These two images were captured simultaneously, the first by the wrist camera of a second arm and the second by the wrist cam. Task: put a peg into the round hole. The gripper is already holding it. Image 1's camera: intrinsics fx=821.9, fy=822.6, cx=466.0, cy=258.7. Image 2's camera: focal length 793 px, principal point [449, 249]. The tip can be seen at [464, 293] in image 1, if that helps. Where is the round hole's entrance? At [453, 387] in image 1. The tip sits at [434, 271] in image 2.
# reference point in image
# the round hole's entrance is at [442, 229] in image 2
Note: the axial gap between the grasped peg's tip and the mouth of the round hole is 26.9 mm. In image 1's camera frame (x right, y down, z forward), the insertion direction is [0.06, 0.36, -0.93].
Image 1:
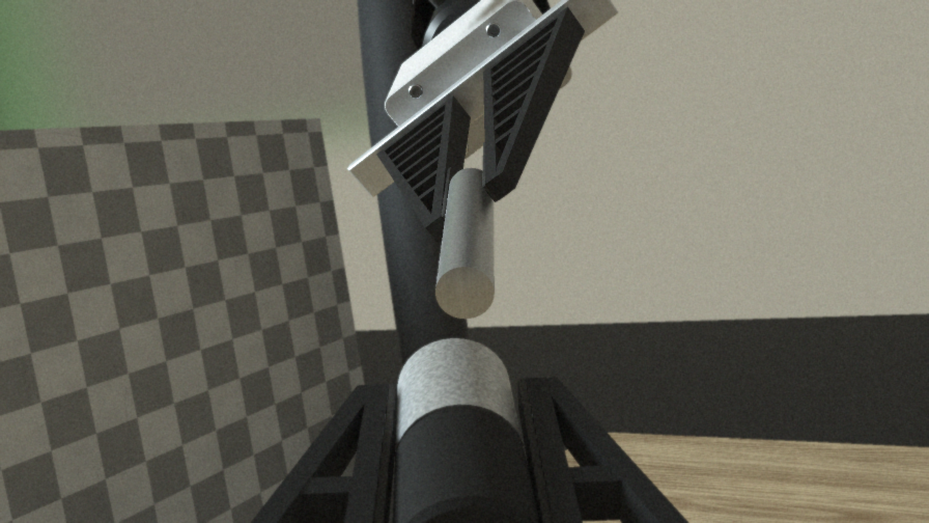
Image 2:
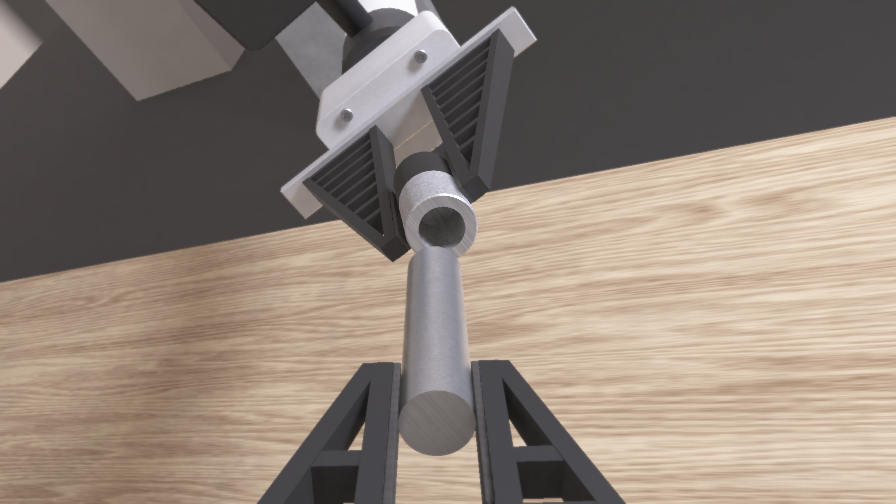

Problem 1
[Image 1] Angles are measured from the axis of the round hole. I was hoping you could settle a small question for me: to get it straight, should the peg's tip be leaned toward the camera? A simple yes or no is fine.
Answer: Yes
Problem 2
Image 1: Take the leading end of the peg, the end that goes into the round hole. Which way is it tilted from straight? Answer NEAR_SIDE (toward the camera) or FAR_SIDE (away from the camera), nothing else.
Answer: FAR_SIDE
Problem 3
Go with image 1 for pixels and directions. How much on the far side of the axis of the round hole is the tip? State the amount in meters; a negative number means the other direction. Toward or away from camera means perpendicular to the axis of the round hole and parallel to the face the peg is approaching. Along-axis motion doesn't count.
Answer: -0.004
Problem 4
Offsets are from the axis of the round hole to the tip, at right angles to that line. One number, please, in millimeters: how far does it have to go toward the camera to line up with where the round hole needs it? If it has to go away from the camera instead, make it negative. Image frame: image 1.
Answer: -4 mm
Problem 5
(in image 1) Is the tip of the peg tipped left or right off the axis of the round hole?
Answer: left
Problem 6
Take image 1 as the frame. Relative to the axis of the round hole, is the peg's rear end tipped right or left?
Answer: right
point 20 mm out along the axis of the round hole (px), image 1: [448, 330]
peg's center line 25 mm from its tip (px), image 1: [468, 237]
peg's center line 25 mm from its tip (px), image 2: [435, 328]
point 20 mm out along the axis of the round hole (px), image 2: [454, 261]
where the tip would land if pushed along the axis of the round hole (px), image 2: [420, 225]
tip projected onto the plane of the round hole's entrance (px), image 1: [474, 363]
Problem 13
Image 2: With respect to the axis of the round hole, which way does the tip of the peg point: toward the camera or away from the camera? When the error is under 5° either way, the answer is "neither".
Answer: neither
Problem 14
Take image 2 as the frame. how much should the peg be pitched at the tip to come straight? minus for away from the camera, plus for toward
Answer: +2°
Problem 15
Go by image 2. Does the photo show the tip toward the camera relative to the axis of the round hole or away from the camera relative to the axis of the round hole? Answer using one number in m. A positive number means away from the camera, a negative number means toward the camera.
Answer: -0.003
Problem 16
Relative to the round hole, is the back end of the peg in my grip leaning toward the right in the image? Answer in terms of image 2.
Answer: No
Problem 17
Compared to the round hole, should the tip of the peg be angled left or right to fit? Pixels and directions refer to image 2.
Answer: Left.
